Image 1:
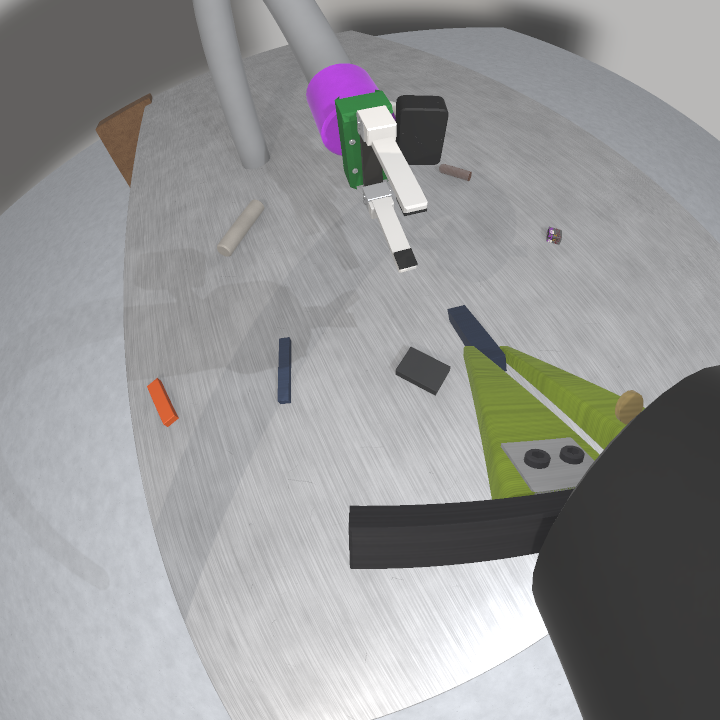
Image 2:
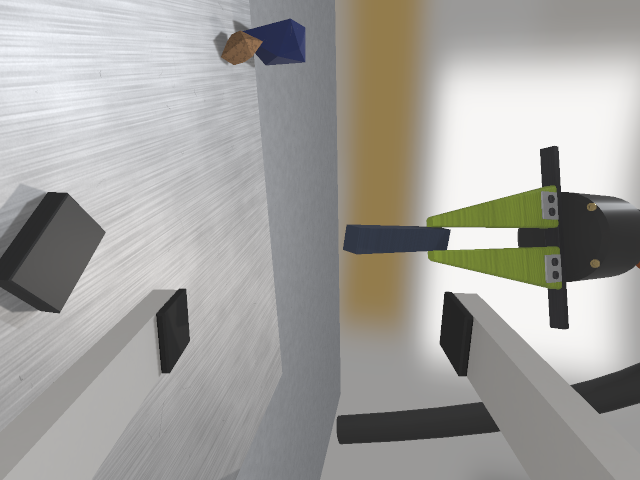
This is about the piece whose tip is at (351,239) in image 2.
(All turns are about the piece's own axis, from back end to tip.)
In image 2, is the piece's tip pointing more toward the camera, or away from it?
Toward

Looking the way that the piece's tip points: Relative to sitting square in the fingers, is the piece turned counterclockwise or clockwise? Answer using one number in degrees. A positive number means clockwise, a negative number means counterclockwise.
-15

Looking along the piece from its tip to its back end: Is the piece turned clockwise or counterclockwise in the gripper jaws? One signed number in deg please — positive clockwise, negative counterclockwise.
15

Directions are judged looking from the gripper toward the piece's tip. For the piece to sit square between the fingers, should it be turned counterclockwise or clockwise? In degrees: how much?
15 degrees clockwise
